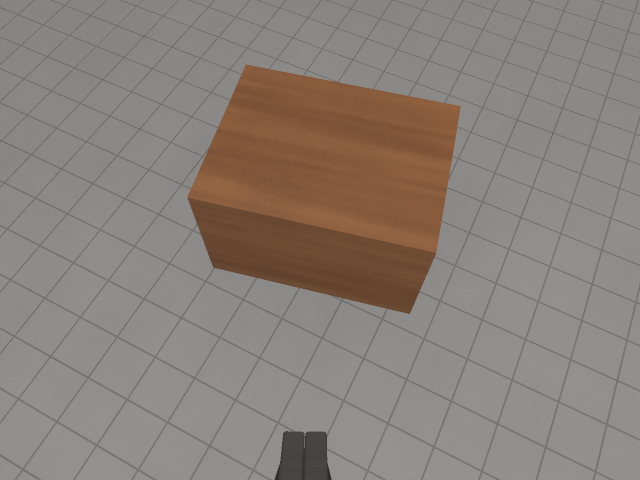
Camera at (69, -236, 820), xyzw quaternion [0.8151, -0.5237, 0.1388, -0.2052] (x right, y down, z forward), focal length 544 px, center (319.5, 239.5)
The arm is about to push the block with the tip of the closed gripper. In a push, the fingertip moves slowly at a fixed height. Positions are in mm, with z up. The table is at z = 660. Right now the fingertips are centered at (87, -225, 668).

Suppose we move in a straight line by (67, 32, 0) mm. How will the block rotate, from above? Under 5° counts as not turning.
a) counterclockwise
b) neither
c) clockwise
c
